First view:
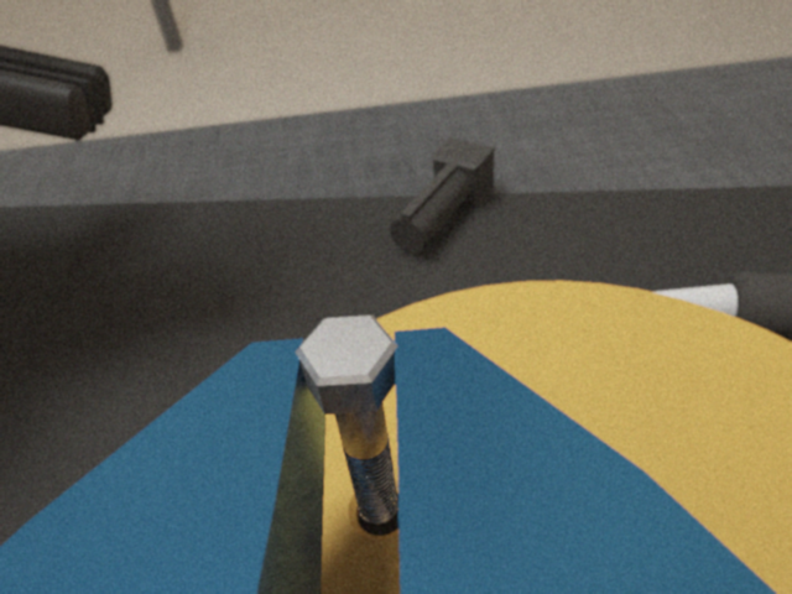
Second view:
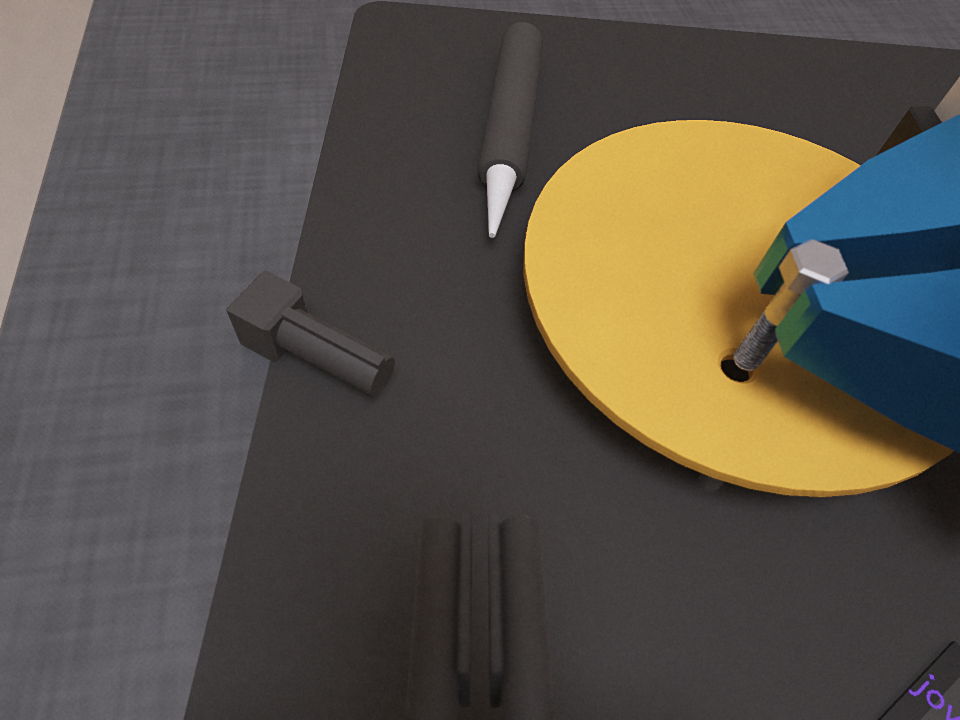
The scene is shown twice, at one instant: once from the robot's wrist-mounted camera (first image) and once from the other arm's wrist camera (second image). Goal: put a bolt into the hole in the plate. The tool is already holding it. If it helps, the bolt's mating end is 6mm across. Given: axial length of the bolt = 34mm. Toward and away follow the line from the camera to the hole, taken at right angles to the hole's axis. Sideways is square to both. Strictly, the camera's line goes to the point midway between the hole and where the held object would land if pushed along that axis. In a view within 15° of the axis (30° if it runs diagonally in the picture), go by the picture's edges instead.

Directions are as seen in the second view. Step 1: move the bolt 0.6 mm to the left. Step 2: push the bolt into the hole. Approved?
Yes. It's already straight, so go ahead.
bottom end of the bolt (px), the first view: (378, 505)
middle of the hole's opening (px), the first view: (380, 507)
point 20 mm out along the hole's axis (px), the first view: (364, 430)
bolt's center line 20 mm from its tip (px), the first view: (362, 424)
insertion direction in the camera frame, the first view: [0.05, 0.72, 0.69]
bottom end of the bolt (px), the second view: (745, 360)
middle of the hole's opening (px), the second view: (738, 365)
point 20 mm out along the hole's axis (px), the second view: (777, 313)
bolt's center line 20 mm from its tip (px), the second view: (785, 306)
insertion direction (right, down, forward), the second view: [-0.07, 0.54, 0.84]
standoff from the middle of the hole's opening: 2.3 mm
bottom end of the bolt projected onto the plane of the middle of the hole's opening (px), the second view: (741, 365)
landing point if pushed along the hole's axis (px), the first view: (380, 512)

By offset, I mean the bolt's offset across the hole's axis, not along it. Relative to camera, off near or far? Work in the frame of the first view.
Near

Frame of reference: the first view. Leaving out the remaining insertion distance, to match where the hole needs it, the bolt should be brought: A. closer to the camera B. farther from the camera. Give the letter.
B

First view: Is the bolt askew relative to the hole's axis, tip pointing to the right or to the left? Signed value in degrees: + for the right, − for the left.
0
